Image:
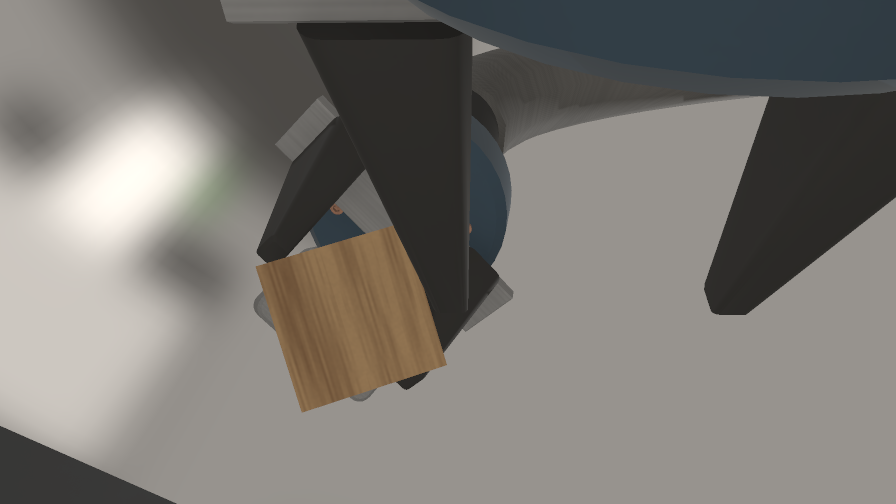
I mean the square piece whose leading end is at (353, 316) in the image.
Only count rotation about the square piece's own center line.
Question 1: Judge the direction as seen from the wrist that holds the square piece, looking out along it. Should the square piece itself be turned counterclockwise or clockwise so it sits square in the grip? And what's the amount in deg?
clockwise, 29°
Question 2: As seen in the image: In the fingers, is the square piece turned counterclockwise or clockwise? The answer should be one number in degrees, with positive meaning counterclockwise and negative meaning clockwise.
-29
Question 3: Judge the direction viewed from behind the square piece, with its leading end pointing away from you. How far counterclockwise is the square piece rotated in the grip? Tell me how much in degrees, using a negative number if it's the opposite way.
29
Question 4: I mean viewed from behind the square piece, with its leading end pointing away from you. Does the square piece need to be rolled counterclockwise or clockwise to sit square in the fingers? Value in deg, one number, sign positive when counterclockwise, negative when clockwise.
-29
